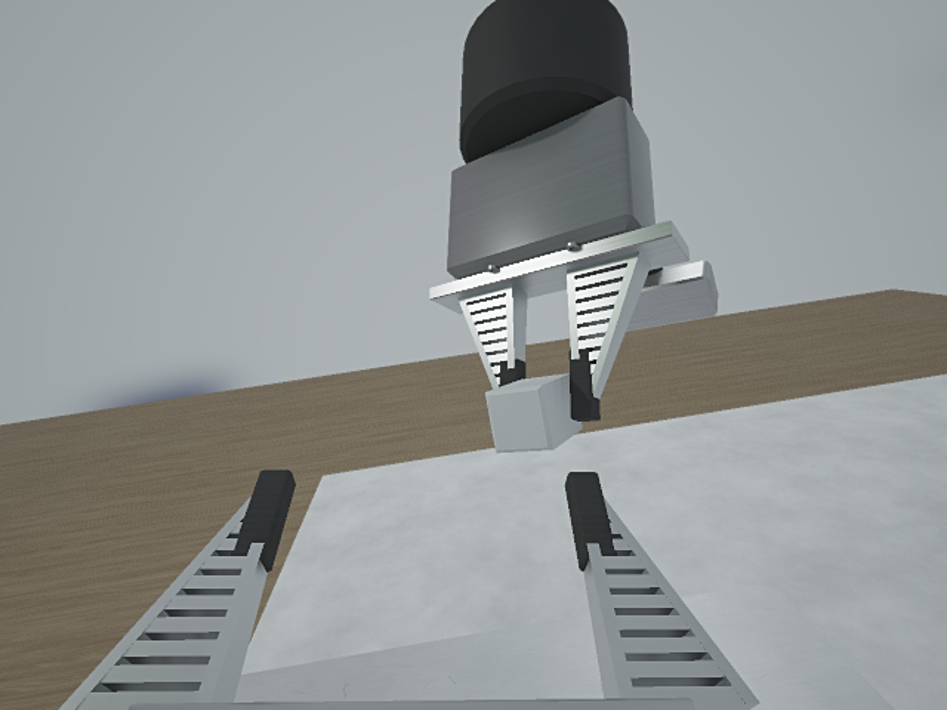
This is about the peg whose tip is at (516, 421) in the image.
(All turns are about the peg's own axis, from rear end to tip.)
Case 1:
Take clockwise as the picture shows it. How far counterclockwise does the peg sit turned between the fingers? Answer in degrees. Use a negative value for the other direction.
-0.1
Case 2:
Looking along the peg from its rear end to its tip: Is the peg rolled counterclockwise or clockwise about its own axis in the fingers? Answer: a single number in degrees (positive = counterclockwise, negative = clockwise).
0.1
